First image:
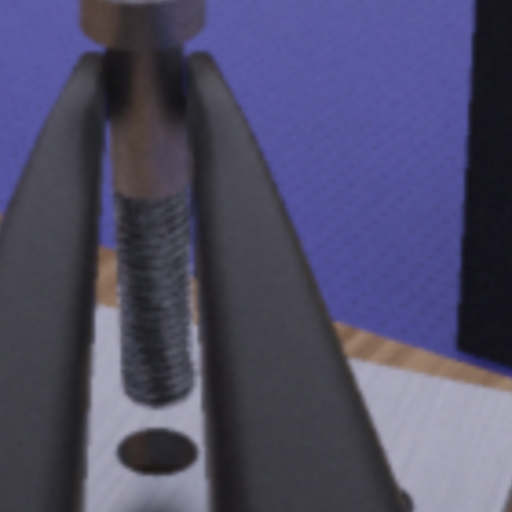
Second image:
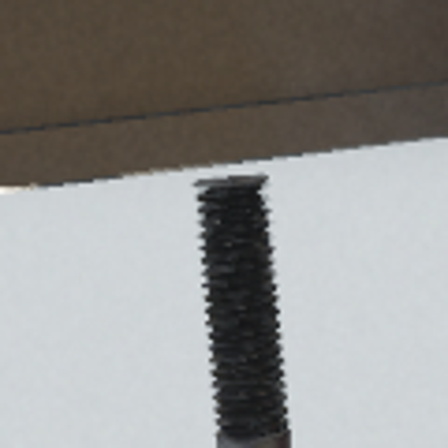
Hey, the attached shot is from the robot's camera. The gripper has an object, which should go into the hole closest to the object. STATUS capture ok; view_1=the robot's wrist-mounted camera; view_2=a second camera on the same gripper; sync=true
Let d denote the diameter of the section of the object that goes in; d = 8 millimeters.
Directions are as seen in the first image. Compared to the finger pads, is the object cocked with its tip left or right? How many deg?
Right, 2°
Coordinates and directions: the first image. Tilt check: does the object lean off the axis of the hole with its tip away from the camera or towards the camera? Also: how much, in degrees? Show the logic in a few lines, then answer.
If it were straight, the object would be seen about 58° from end-on
It's seen about 51° from end-on
Its tail end leans 58 - 51 = 7° towards the camera, so its tip points away from the camera
Final answer: Away, 7°
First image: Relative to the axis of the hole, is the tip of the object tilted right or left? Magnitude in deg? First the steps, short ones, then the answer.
Tip at x=158, y=386
30 mm back along its center line: x=148, y=146
If it were straight, that would be at x=159, y=127
The difference has a component of 10.7 px left
At about 9.87 px/mm, that's 10.7 / 9.87 = 1.1 mm
Its tail end leans asin(1.1 / 30) = 2° that way, so its tip points right
Final answer: Right, 2°
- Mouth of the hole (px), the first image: x=157, y=451
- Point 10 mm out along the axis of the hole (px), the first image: x=157, y=369
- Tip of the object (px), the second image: x=230, y=178
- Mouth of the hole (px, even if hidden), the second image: x=227, y=100
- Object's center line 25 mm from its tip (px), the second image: x=252, y=421
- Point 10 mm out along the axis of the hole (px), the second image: x=233, y=199
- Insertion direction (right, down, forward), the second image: [-0.05, -0.96, -0.28]
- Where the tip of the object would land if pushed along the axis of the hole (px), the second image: x=226, y=100
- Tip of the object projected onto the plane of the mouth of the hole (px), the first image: x=158, y=450
